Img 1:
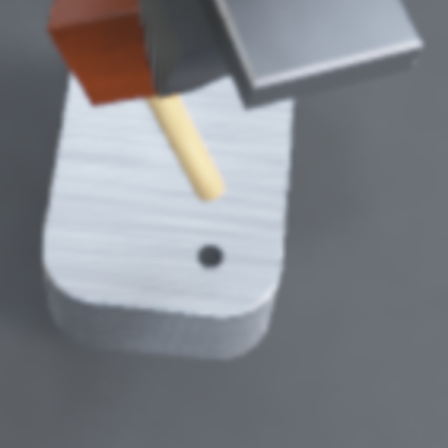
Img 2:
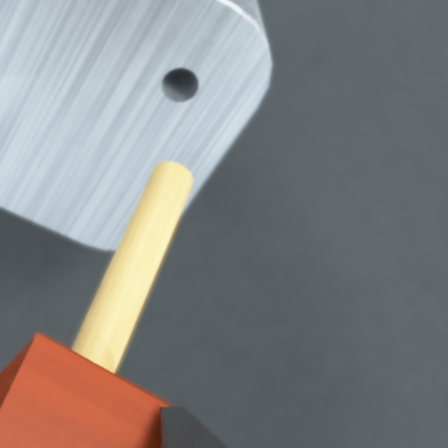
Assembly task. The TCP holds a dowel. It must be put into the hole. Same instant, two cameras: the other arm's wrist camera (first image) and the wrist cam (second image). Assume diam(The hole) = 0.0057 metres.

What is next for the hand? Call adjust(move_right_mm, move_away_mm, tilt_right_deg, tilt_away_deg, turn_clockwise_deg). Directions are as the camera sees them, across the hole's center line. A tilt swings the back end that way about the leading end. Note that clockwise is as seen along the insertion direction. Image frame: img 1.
adjust(1.4, -0.9, 23, -9, 0)
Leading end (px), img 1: (210, 191)
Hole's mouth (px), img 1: (210, 256)
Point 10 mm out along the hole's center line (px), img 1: (213, 233)
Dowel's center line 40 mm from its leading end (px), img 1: (130, 37)
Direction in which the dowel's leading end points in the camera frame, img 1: [0.37, 0.57, 0.73]
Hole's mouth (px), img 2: (180, 85)
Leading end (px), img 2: (173, 175)
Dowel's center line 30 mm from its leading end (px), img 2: (90, 365)
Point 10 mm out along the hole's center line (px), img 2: (181, 116)
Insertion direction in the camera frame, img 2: [0.02, -0.63, 0.78]
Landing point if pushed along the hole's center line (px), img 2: (170, 89)
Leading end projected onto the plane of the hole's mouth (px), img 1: (204, 251)
